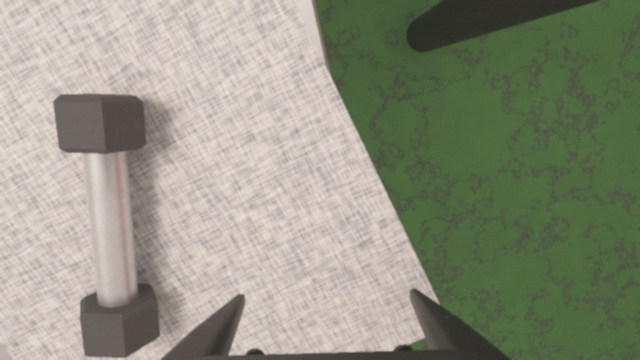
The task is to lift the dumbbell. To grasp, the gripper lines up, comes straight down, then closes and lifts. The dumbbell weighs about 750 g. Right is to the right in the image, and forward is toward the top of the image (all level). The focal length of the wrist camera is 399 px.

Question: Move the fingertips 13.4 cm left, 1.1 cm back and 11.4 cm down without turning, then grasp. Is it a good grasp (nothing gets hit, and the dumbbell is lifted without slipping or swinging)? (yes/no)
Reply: yes

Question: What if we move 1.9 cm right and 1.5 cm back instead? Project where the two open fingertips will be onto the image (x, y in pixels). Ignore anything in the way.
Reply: [298, 335] and [459, 331]

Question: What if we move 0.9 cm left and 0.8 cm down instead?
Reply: [226, 287] and [382, 283]

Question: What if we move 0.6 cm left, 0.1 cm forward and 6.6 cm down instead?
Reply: [256, 231] and [370, 227]

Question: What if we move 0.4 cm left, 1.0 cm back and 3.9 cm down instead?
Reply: [253, 274] and [381, 270]

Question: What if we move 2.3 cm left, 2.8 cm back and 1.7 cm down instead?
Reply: [201, 338] and [343, 334]

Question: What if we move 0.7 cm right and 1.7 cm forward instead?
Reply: [262, 255] and [431, 250]
